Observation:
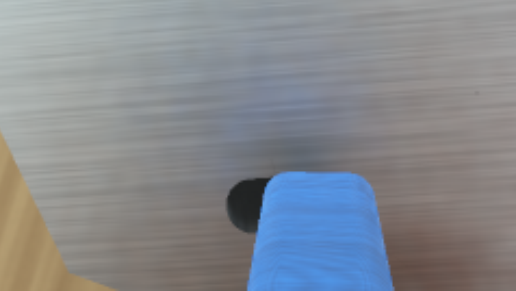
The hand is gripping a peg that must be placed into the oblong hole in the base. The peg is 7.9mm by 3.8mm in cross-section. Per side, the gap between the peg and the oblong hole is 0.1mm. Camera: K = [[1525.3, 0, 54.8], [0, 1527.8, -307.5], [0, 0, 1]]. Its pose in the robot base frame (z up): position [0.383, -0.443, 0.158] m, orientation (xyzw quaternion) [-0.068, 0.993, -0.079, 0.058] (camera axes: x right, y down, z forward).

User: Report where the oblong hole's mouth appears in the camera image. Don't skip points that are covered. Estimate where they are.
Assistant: (278, 204)
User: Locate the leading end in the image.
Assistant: (319, 198)
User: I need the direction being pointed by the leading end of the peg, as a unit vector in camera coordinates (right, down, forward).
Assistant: [0.17, 0.13, 0.98]
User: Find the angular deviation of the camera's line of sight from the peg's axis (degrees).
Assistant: 10°
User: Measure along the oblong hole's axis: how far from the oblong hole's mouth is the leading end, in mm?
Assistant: Can't tell exactly from nearly end-on: about 2 to 15 mm. A look from the side would settle it.
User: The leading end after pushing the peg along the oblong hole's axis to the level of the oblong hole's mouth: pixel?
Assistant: (311, 179)
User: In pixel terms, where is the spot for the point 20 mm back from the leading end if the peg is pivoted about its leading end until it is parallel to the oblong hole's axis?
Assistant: (341, 252)
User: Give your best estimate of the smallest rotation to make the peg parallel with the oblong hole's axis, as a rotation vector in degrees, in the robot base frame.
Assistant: [2, -3, 0]
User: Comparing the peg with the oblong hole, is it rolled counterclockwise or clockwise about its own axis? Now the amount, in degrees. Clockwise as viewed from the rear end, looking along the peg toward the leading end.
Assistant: clockwise, 4°
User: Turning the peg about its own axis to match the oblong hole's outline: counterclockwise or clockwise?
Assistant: counterclockwise
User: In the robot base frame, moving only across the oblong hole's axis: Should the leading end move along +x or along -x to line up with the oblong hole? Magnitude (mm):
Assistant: +x, 2 mm
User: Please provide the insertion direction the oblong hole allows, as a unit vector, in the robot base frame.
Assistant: [0.00, 0.00, -1.00]
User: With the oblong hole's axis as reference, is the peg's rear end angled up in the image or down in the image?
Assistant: down
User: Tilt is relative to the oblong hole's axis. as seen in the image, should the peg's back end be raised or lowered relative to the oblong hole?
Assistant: it should be raised.
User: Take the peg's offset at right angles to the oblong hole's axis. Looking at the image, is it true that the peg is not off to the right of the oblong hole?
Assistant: No
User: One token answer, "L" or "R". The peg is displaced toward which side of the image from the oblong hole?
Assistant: R
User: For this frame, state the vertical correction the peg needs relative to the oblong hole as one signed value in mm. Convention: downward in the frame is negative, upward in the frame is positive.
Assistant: -2 mm
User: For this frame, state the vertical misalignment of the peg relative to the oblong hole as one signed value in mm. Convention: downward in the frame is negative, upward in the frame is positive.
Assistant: +2 mm
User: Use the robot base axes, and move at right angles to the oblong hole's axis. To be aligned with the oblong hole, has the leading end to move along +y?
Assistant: yes
